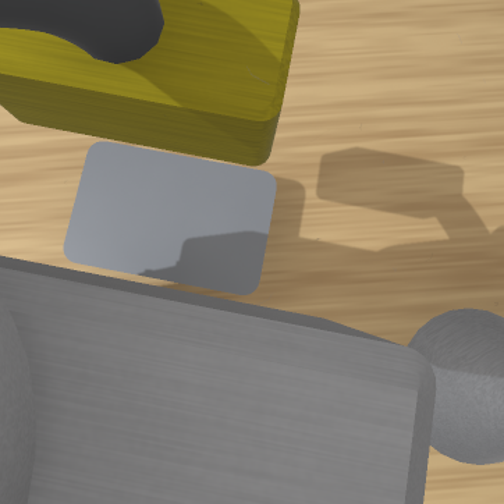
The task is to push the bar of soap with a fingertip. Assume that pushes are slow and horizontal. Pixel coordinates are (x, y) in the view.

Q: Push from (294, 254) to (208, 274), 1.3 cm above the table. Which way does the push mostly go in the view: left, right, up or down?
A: left

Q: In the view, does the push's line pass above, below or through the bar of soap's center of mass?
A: Below it

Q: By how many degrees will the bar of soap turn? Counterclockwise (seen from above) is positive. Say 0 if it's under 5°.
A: -16
